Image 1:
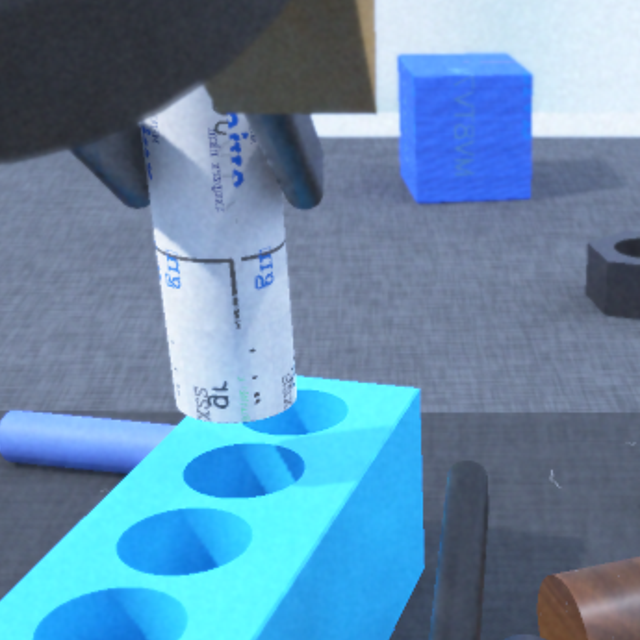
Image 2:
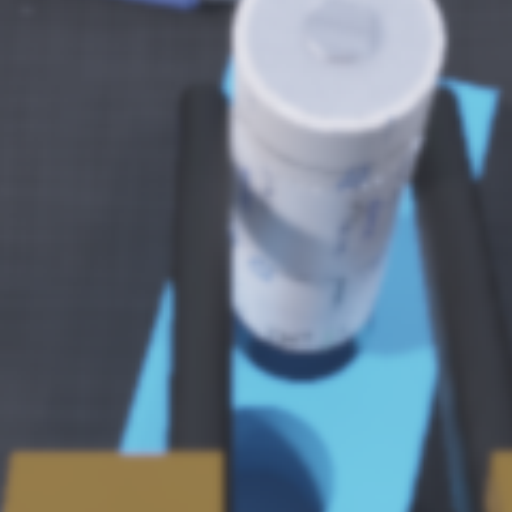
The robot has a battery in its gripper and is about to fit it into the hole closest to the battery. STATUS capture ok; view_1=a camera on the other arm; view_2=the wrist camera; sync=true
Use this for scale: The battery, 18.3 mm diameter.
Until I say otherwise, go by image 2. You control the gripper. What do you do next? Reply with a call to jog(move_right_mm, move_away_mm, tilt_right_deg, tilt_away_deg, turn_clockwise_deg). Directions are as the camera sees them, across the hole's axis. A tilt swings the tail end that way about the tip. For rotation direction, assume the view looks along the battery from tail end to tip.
jog(0.0, -0.3, 0, 0, 0)
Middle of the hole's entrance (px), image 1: (244, 469)
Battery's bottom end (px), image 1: (237, 399)
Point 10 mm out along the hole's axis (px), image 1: (238, 413)
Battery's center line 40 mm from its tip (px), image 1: (210, 138)
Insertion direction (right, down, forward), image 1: [-0.03, 0.86, 0.50]
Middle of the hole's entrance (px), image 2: (300, 312)
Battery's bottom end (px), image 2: (304, 279)
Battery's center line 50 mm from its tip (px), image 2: (328, 107)
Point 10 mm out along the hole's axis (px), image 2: (303, 287)
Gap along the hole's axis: 12.2 mm
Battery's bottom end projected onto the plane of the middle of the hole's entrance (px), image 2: (300, 310)
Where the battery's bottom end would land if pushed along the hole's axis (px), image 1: (244, 468)
